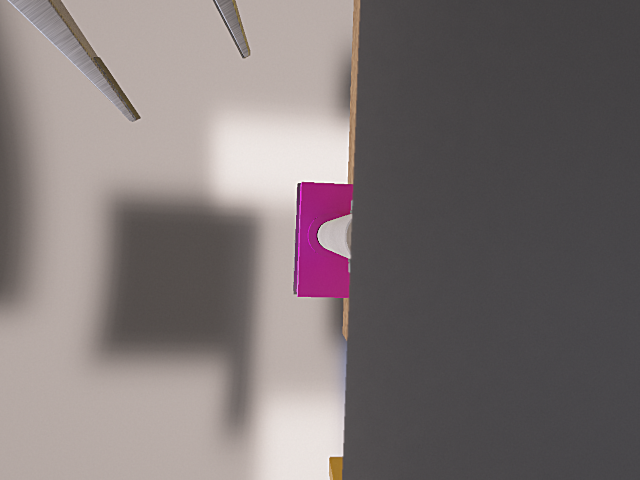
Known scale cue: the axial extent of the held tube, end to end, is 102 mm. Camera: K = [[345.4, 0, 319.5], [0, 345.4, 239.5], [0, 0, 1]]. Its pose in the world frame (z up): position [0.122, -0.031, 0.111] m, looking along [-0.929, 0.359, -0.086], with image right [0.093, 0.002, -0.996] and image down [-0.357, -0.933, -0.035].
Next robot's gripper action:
It's lined up and straight, so slide it straight in.
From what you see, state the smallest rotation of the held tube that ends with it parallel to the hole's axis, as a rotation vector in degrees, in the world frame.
[0, 0, 0]
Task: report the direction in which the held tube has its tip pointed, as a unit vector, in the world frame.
[-0.93, 0.37, 0.00]
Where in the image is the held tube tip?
[332, 235]
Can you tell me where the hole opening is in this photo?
[330, 235]
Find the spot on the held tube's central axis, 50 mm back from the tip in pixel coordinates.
[345, 236]
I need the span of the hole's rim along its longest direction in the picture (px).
29 px
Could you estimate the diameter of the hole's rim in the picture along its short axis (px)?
29 px
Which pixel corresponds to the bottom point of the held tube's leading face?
[332, 250]
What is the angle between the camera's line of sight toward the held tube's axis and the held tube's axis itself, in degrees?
6.9°
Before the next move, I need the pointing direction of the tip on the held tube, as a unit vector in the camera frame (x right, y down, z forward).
[-0.09, -0.02, 1.00]
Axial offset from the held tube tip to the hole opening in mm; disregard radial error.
Can't tell exactly when looking along the axis: about 0 to 21 mm. A side view would settle it.
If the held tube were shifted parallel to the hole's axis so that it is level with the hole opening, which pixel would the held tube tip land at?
[330, 235]
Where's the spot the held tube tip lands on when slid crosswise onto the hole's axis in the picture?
[332, 235]
